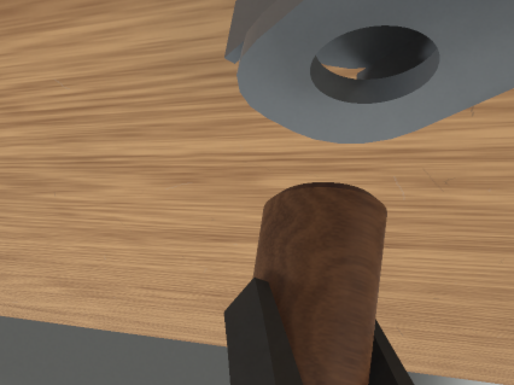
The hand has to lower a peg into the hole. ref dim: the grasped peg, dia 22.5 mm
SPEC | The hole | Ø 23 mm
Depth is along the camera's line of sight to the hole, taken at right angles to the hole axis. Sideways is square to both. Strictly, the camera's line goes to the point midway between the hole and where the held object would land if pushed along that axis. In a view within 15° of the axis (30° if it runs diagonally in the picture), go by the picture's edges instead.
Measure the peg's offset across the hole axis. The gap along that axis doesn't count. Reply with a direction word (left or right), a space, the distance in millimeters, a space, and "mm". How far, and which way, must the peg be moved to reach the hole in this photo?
right 4.9 mm
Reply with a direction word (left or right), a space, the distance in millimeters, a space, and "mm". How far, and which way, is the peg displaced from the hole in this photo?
left 4.9 mm
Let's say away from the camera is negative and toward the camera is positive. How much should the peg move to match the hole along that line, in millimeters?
+2.8 mm
